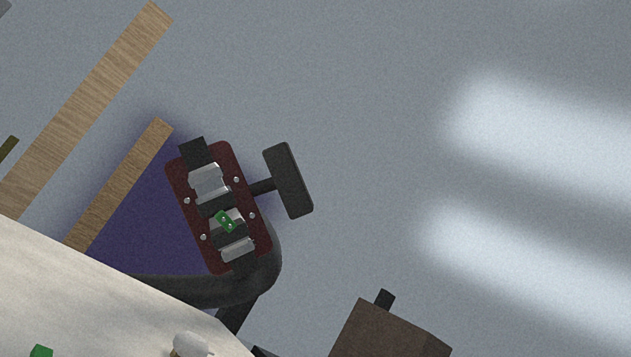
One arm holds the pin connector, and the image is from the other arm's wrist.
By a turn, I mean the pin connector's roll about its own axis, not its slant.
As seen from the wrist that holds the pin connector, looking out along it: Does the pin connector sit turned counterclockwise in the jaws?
no
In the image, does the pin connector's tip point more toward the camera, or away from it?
toward
